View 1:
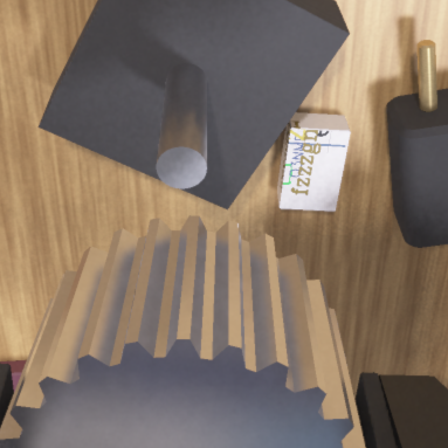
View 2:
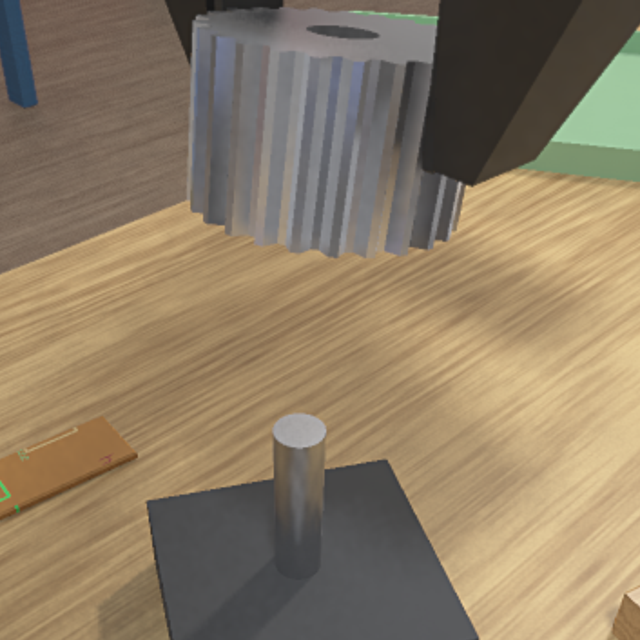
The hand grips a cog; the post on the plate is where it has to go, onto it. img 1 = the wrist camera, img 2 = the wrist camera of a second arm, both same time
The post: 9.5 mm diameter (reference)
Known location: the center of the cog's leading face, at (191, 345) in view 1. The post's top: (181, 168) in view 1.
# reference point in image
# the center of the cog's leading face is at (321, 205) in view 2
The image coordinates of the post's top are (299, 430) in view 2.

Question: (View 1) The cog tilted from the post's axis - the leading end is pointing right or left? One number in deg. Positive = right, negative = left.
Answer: 2
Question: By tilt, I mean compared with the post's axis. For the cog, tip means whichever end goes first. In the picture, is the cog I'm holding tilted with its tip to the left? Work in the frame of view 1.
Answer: No
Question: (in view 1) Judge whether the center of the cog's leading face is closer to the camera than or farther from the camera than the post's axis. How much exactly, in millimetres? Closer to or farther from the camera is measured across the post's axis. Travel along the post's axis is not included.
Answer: 1.4 mm closer
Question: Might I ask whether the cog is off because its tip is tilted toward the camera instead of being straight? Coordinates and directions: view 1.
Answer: No
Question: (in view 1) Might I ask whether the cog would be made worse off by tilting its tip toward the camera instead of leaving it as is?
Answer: No
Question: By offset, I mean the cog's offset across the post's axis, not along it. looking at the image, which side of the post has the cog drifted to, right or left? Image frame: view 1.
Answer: right
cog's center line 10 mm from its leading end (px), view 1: (187, 401)
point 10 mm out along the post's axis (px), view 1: (179, 200)
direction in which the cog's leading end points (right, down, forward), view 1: [0.02, -0.34, 0.94]
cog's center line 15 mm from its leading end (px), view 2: (334, 98)
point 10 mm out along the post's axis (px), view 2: (299, 385)
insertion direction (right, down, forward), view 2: [0.03, 0.76, 0.65]
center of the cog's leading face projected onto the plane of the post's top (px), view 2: (315, 434)
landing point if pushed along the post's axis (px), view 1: (196, 162)
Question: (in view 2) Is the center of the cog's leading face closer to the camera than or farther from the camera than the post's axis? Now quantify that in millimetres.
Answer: 1.0 mm closer
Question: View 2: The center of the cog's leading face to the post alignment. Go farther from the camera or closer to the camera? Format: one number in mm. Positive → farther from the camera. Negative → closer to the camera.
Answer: 1.0
